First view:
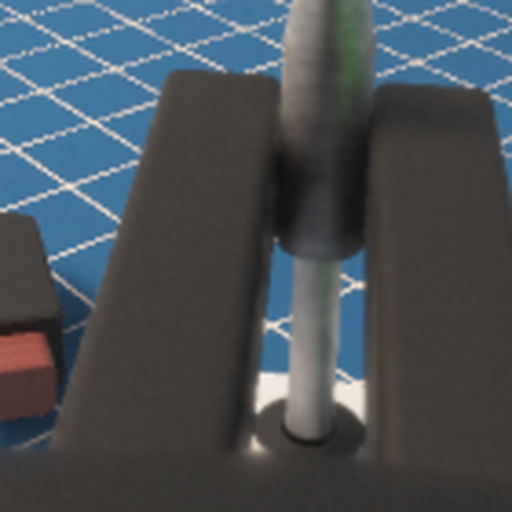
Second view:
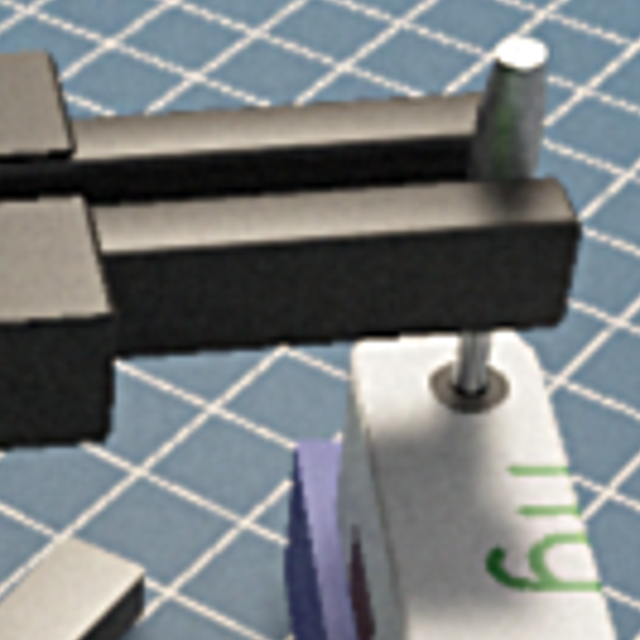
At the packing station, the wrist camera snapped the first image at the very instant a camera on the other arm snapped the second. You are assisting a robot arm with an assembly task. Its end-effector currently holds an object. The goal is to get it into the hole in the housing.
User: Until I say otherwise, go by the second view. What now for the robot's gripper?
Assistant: It's lined up and straight, so slide it straight in.
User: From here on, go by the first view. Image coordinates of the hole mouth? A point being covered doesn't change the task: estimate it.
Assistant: [308, 429]
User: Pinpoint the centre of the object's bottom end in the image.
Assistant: [309, 429]
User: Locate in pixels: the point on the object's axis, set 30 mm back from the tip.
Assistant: [326, 103]
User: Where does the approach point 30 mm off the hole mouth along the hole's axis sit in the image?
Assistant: [324, 104]
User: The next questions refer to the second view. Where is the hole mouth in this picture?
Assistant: [469, 385]
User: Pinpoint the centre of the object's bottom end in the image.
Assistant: [468, 384]
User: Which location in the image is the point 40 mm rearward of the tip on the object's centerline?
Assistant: [518, 72]
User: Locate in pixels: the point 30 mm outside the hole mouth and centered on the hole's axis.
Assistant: [504, 157]
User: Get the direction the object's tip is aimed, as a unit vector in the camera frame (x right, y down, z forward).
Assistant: [0.00, 0.69, 0.72]
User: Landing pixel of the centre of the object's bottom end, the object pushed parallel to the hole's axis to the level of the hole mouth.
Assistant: [467, 385]
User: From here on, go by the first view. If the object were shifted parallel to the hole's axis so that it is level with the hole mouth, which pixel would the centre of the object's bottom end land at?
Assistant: [309, 431]
